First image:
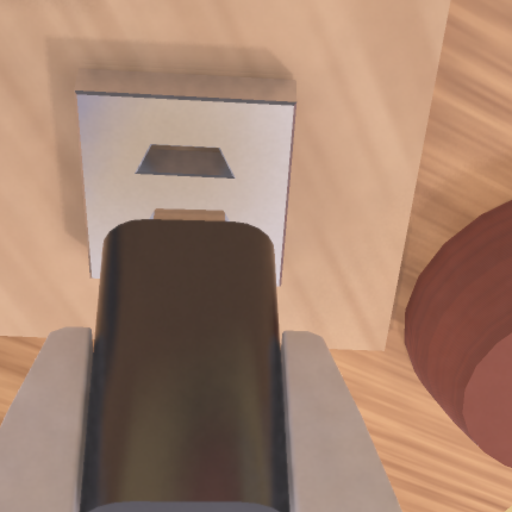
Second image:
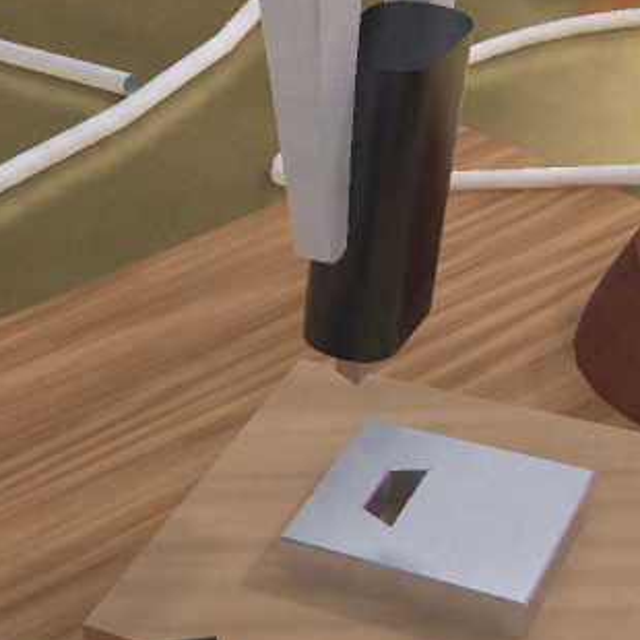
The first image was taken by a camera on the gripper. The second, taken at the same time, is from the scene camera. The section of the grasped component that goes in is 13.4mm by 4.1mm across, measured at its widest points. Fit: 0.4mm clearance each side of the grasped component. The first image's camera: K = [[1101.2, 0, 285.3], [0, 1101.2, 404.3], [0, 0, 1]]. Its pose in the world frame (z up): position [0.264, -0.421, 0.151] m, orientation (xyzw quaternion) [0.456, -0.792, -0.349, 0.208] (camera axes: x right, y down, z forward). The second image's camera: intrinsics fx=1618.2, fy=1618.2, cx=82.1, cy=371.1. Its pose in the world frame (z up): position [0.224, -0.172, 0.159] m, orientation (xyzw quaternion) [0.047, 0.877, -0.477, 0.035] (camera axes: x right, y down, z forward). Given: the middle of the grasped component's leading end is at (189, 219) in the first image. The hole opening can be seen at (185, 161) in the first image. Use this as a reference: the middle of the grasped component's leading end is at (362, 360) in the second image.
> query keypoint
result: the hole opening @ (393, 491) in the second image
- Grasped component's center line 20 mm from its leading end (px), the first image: (188, 332)
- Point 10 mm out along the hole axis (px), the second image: (393, 436)
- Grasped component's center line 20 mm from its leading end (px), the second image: (377, 237)
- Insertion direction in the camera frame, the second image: [0.11, 0.83, 0.54]
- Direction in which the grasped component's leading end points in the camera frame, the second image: [0.00, 0.83, 0.56]
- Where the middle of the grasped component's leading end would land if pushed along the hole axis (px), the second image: (364, 477)
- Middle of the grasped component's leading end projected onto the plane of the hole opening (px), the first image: (196, 132)
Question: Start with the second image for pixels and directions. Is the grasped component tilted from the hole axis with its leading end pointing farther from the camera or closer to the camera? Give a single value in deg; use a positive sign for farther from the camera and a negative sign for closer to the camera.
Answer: 0
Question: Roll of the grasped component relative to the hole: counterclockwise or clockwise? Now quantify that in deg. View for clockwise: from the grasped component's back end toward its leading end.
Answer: 1° clockwise
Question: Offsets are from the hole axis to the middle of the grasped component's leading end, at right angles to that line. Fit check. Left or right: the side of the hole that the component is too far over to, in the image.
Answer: Left
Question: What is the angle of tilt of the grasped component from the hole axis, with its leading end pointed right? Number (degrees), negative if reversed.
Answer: -6
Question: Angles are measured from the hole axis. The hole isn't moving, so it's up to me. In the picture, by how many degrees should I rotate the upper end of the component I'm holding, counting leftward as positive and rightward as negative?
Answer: 6°
